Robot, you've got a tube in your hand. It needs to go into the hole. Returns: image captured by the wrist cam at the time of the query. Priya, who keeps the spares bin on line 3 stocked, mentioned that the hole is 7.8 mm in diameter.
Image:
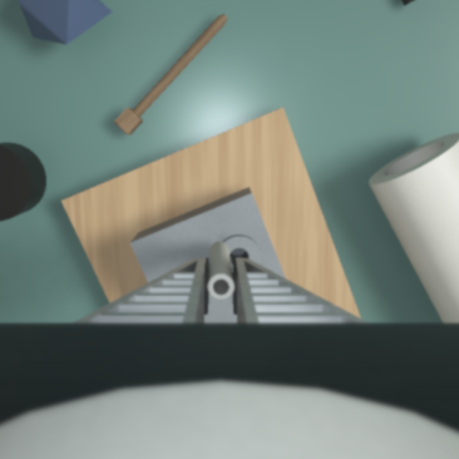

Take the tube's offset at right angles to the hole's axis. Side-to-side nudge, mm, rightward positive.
8 mm

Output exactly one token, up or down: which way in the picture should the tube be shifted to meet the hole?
down

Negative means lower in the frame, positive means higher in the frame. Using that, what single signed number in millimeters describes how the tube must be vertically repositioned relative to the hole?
-3 mm

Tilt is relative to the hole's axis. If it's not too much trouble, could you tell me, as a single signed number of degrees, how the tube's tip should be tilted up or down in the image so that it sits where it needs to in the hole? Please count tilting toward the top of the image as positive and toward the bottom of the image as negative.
+3°

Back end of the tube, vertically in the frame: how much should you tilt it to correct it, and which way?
3°, down
